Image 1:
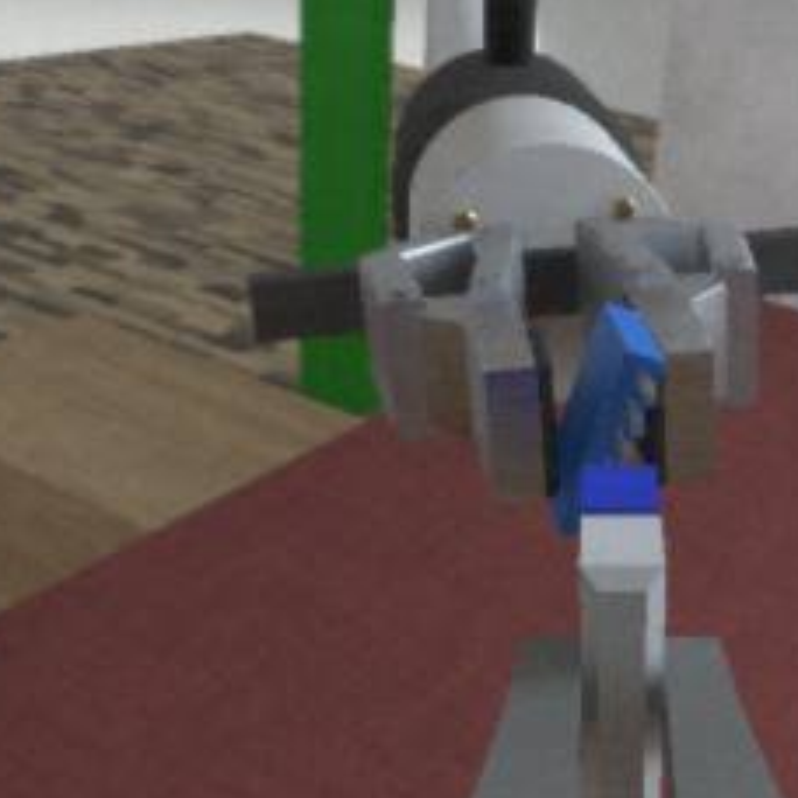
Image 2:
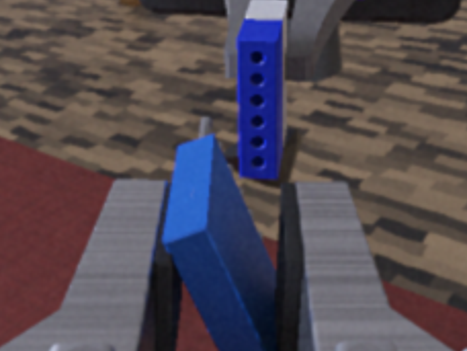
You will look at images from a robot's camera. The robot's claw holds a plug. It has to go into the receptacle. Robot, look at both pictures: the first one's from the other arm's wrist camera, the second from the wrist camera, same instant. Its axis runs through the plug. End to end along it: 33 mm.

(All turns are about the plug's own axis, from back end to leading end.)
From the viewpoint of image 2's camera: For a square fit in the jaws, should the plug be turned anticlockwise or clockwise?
Clockwise
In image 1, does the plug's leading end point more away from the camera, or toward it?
Toward
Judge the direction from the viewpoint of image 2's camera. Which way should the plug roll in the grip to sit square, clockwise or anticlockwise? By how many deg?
Clockwise, 22.9°
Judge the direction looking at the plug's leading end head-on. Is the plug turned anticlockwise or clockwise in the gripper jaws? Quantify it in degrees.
Clockwise, 22.9°
